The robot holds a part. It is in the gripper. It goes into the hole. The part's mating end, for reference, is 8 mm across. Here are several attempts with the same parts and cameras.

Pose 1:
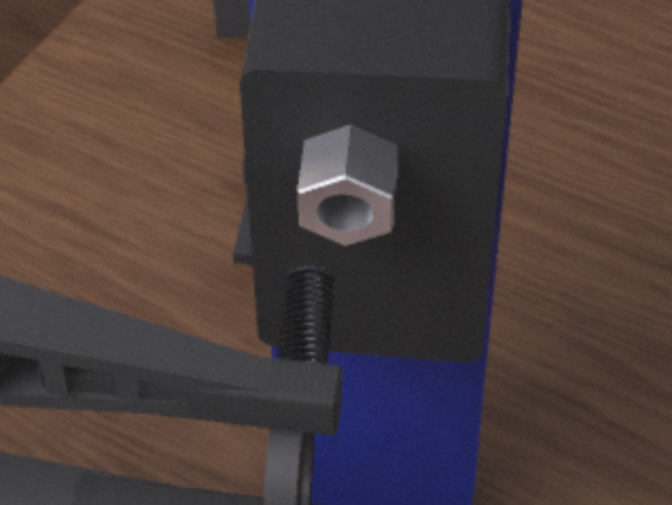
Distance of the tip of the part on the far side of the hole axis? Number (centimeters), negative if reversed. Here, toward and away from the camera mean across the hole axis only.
0.30
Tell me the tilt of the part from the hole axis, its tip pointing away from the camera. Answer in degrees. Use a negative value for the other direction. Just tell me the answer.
-7.5
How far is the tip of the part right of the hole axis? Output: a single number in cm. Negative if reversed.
-0.41
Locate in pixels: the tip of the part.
[311, 278]
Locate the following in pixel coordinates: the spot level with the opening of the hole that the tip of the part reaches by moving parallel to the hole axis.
[318, 221]
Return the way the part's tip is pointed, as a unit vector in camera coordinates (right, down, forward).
[0.17, -0.83, 0.53]

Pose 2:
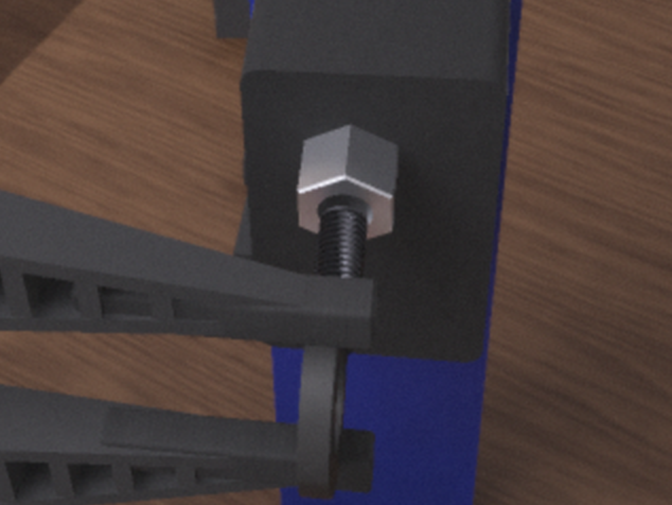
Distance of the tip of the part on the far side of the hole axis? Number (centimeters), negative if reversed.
0.00
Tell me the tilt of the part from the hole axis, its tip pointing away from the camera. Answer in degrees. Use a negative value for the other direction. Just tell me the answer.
0.0
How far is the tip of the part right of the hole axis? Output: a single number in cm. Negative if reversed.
0.00
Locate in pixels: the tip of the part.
[344, 220]
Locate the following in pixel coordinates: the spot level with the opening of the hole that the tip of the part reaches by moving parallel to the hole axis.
[344, 212]
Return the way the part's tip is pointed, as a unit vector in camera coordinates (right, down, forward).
[0.19, -0.75, 0.64]

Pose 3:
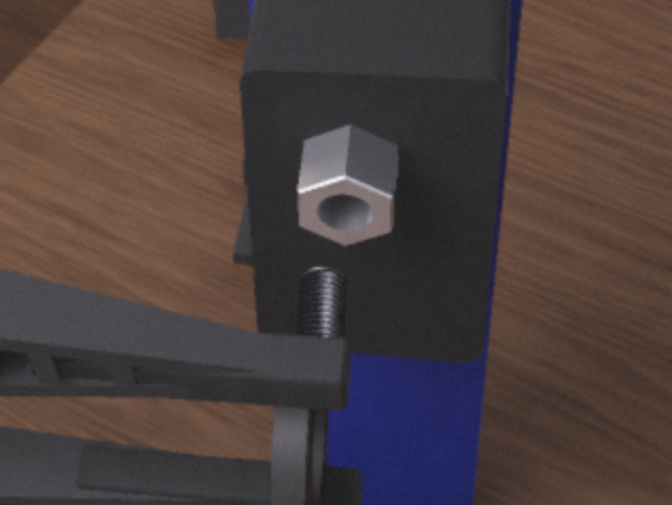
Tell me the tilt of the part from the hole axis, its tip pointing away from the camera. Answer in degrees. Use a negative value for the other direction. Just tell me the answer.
9.5
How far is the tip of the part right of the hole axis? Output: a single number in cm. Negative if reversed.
-0.19
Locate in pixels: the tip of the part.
[324, 283]
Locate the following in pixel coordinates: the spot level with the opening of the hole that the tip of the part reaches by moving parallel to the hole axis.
[333, 211]
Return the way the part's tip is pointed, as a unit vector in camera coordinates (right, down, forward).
[0.21, -0.63, 0.75]

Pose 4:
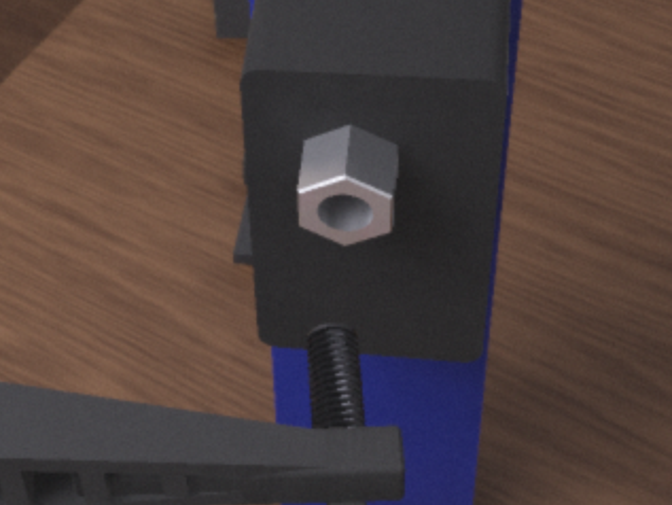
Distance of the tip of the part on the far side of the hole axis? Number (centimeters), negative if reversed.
-0.18
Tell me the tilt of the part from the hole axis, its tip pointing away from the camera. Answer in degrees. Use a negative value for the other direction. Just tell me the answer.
-1.6
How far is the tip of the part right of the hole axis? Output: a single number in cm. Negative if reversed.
0.02
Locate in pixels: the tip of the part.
[331, 336]
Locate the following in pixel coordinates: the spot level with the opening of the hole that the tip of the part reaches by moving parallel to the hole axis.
[346, 205]
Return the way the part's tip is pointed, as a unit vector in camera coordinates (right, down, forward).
[0.04, -0.77, 0.63]

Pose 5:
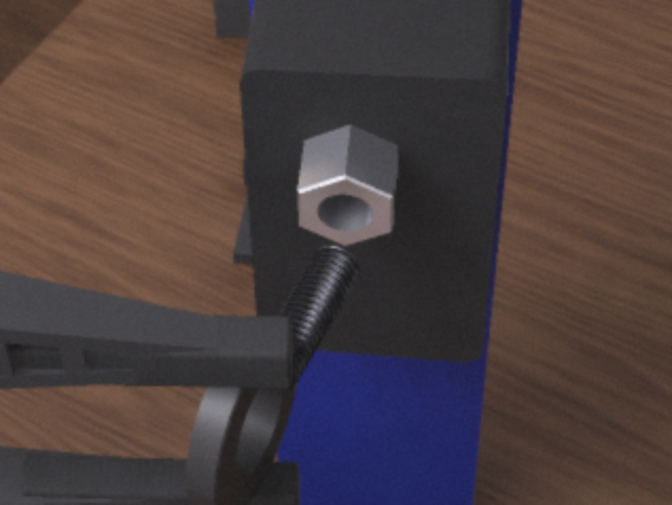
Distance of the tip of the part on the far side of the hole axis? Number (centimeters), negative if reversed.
0.01
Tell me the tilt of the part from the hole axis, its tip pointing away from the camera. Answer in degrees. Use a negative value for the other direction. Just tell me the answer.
3.7
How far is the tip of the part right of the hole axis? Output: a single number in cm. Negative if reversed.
-0.02
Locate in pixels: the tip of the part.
[338, 262]
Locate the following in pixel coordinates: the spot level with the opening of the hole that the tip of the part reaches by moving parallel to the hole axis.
[343, 213]
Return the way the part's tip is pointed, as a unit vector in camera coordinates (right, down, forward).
[0.49, -0.63, 0.60]

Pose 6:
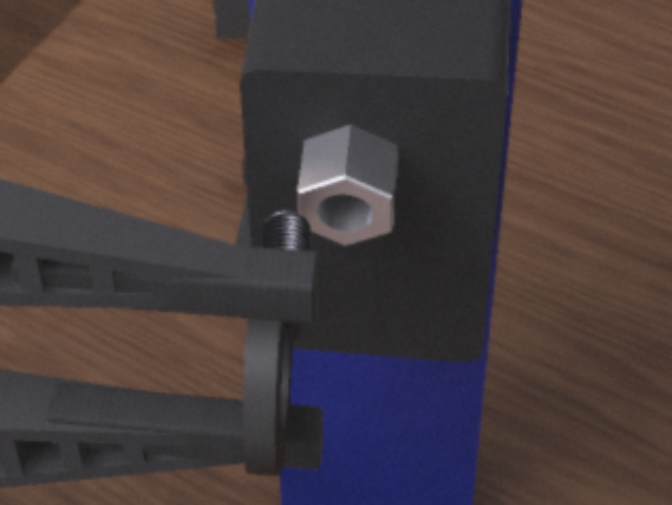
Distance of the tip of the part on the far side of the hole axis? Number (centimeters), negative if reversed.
0.24
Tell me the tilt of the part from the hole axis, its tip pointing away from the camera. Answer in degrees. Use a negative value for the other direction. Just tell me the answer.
12.0
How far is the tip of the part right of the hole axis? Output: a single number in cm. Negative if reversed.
-0.89
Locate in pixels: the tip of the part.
[287, 228]
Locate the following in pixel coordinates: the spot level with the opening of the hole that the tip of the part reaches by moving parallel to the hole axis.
[289, 215]
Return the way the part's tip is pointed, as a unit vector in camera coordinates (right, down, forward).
[0.18, -0.60, 0.78]

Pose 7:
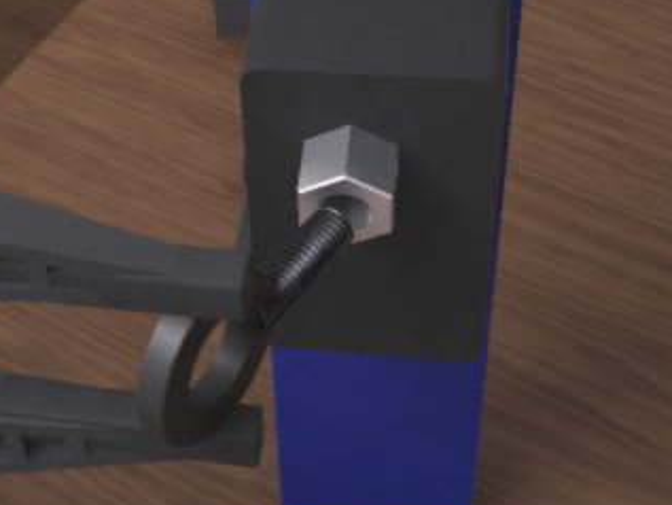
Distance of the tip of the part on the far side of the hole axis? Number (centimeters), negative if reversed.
0.02
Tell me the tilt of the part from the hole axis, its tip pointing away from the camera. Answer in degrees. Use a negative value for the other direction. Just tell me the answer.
7.0
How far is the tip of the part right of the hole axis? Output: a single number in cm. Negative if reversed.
-0.15
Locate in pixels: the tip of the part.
[334, 226]
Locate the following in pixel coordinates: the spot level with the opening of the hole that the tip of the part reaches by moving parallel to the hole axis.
[335, 212]
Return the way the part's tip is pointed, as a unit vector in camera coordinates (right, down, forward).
[0.63, -0.53, 0.56]

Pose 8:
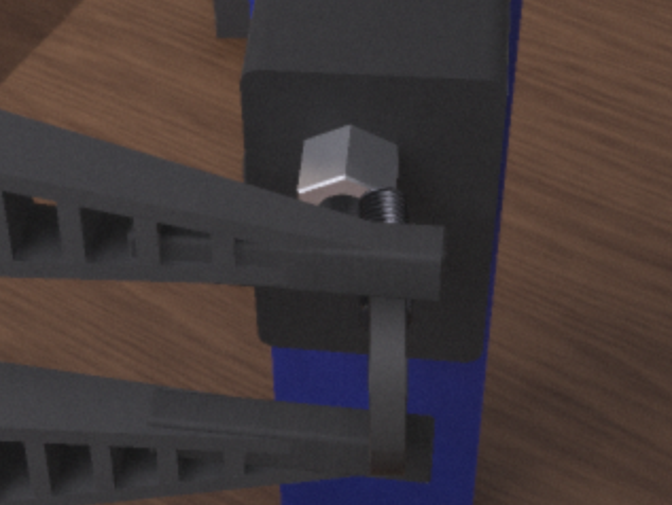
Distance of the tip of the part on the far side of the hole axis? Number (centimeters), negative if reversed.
-0.78
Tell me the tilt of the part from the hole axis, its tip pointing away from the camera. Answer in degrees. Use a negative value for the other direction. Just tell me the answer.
6.8
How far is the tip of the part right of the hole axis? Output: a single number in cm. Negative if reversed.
0.58
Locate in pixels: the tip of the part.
[382, 203]
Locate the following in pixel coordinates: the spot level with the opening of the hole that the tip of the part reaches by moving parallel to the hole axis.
[384, 185]
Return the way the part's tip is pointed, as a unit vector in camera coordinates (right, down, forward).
[0.12, -0.67, 0.73]
